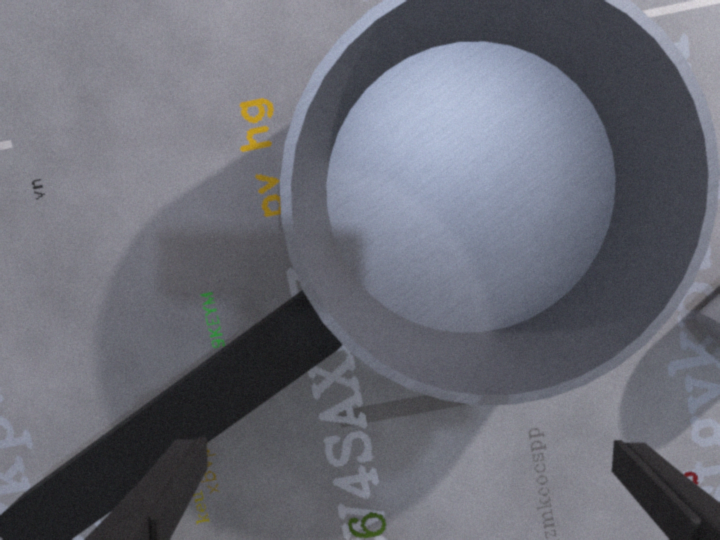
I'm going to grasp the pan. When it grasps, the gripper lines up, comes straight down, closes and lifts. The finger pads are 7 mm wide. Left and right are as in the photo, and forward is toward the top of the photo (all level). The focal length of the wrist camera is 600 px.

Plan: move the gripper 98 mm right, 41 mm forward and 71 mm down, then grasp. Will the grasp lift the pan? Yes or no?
No
